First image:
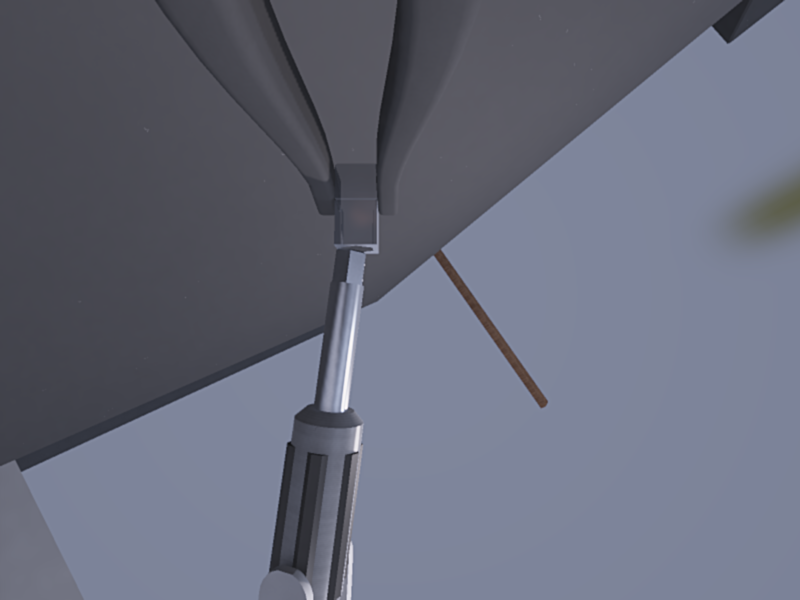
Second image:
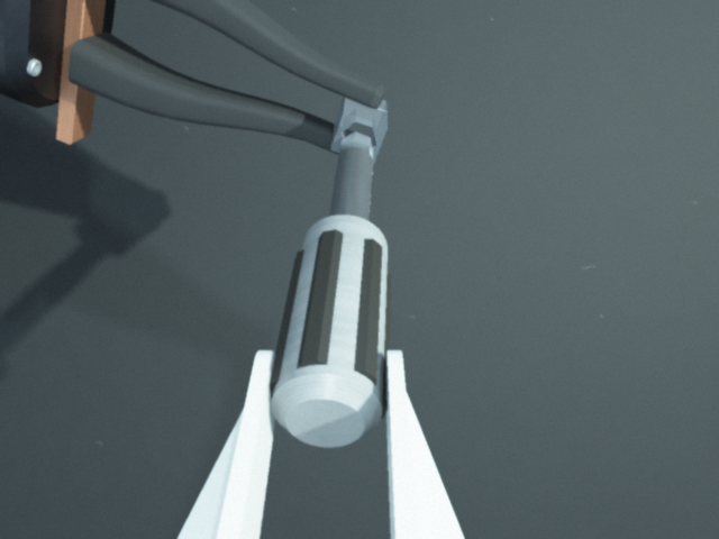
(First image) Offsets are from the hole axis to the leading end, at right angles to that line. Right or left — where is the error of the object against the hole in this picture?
Left
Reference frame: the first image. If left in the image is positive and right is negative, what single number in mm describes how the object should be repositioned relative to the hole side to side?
-1.8 mm
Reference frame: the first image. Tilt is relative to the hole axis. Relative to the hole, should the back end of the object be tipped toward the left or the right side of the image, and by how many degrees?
Toward the right side, 7 degrees
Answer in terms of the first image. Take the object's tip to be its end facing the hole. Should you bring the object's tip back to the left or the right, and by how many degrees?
The left, 7°
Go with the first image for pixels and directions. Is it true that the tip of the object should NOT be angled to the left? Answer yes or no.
no
